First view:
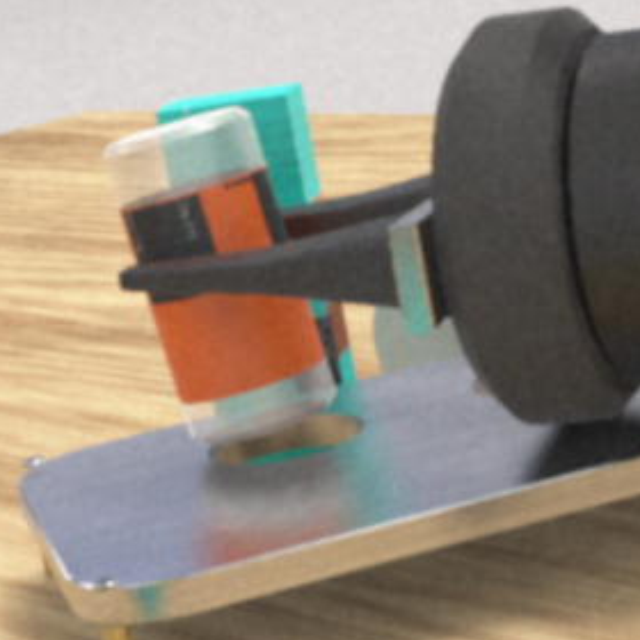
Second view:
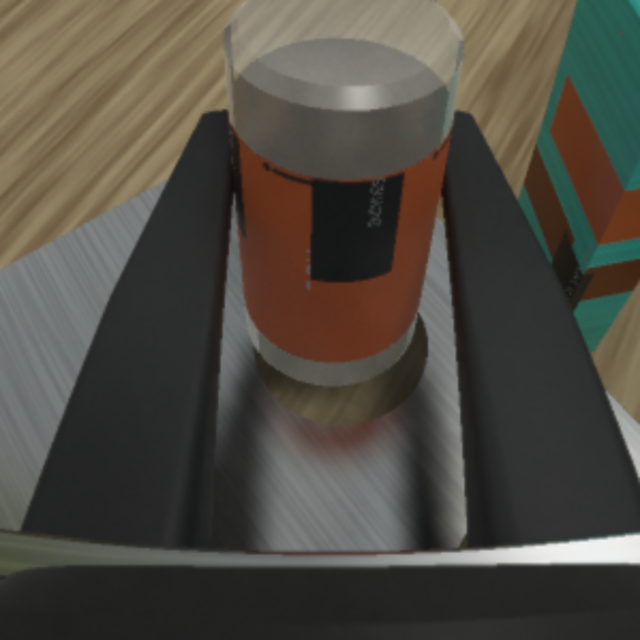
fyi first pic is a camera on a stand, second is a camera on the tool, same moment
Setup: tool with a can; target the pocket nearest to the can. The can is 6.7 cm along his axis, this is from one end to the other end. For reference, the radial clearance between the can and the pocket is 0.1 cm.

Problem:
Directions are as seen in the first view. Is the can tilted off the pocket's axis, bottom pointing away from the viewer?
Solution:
No

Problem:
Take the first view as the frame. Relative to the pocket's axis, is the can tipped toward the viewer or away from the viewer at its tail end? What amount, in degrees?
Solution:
Away, 5°

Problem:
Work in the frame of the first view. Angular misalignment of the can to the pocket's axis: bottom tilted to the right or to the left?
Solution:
Right

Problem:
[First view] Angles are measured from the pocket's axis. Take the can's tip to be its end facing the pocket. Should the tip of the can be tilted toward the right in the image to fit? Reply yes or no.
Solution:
no

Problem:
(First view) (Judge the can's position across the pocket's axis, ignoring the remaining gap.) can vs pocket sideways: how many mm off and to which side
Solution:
3.5 mm, left

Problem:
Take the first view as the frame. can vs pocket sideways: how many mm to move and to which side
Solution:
3.5 mm, right

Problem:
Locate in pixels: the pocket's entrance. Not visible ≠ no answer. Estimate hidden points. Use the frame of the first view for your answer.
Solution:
(286, 438)

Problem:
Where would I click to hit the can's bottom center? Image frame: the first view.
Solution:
(266, 422)

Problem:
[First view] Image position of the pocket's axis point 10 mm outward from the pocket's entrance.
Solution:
(277, 394)

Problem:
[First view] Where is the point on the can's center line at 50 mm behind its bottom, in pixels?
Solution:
(196, 200)

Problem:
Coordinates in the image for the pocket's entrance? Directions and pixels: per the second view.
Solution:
(341, 343)

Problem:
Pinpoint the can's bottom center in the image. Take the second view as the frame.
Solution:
(330, 319)

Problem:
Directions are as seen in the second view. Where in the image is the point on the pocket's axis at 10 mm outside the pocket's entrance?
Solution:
(341, 319)

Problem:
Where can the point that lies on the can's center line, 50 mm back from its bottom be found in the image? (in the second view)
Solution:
(340, 118)

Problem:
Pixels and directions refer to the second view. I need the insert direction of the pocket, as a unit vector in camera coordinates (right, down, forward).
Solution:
[0.00, 0.64, 0.77]

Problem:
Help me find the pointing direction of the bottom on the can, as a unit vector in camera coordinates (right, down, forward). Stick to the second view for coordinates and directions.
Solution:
[-0.03, 0.73, 0.68]

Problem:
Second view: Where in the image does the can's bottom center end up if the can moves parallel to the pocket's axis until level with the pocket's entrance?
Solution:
(330, 330)

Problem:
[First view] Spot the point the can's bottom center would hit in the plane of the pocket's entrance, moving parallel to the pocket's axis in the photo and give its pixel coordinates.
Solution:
(270, 442)

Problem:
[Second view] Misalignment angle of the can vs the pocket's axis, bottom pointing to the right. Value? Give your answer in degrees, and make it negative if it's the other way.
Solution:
-1
